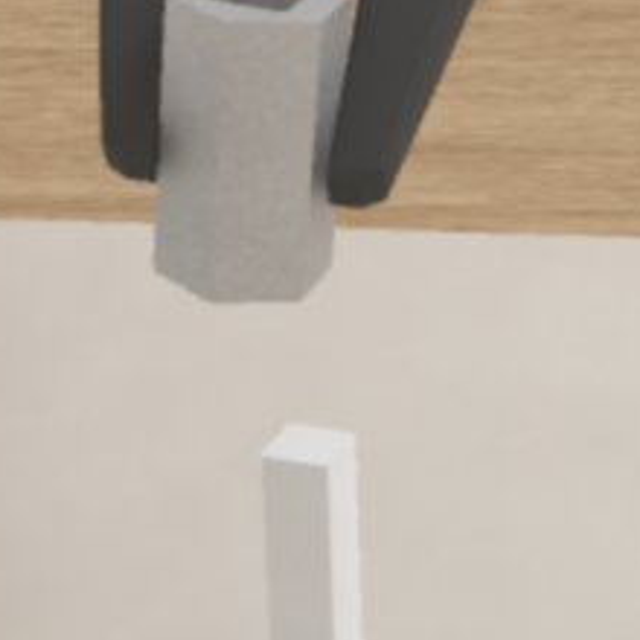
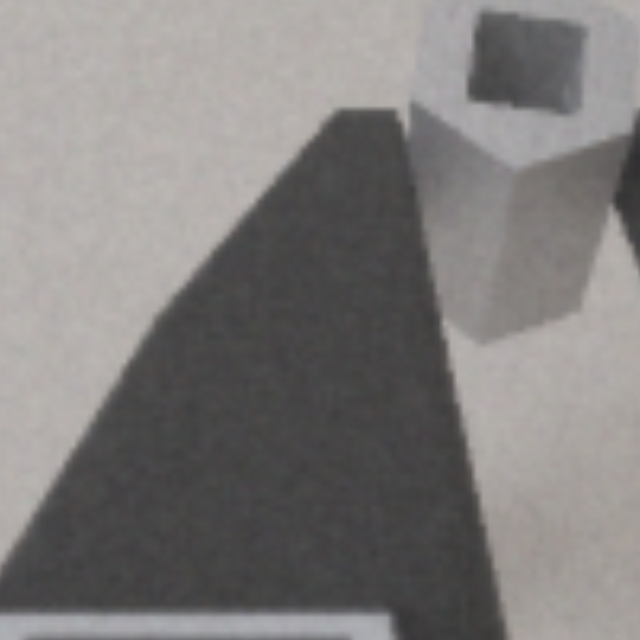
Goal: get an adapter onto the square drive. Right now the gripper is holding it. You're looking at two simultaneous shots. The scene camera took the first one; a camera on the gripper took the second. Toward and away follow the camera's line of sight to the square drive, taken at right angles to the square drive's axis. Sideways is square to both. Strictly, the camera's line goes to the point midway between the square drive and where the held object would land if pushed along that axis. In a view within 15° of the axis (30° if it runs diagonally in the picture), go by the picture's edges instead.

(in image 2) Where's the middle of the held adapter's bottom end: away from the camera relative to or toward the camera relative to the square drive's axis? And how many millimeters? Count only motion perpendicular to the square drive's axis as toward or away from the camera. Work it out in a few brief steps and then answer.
Image 2: leading end at (492, 251), square drive at (402, 417)
Image 1: leading end at (242, 270), square drive at (307, 444)
Let g be the gap along the axis, d the offset away from image 2's camera, and s the offset to the right in image 2
s ≈ 2.5 mm
In image 2 it looks 19.3 mm out along the axis: 0.4 g + 0.92 d - 0.01 s = 19.3
In image 1 it looks 21.5 mm out along the axis: 0.89 g - 0.38 d + 0.25 s = 21.5
Solving: g = 27.3 mm, d = 9.1 mm
So: 9.1 mm away
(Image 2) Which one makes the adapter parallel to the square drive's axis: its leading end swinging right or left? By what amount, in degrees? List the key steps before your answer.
Leading end at (492, 251)
30 mm back along its center line: (521, 96)
If it were straight, that would be at (554, 97)
The difference has a component of 31.8 px left
At about 11.19 px/mm, that's 31.8 / 11.19 = 2.8 mm
Its tail end leans asin(2.8 / 30) = 5° that way, so its leading end points right
So: 5 degrees left
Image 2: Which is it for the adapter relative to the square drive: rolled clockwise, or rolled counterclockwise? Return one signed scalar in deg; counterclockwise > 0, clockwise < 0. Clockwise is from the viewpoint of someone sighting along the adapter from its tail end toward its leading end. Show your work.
Across its leading end, its midline runs from (402, 237) to (583, 265)
Matched to the square drive, that would run from (403, 231) to (582, 271)
So it's rolled about 4° counterclockwise
So: 4
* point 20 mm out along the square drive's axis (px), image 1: (302, 301)
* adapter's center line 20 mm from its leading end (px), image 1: (252, 118)
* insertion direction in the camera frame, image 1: [0.01, 0.93, 0.37]
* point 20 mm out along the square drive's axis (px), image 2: (429, 345)
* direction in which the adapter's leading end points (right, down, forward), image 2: [0.00, 0.59, 0.81]
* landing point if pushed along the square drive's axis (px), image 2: (449, 357)
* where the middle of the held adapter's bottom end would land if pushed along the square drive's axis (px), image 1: (252, 470)
